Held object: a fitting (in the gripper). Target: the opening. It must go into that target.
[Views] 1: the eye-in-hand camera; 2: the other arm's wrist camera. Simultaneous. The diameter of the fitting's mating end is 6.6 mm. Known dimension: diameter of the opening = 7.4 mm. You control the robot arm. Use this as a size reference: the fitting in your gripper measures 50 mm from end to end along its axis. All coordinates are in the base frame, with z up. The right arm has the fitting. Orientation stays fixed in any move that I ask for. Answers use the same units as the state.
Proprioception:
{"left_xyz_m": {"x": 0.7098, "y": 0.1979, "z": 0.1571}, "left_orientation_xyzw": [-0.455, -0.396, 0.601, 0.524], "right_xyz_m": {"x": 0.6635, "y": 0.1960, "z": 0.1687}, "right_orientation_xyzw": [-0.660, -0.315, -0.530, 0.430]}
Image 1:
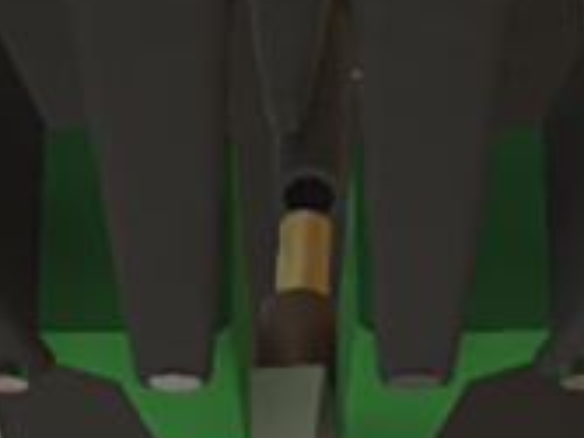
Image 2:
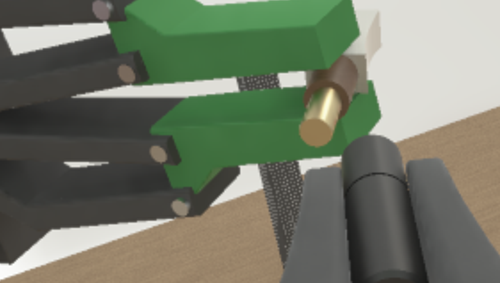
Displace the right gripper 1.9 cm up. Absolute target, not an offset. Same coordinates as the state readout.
{"x": 0.6635, "y": 0.1960, "z": 0.1877}
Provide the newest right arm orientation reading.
[-0.660, -0.315, -0.530, 0.430]
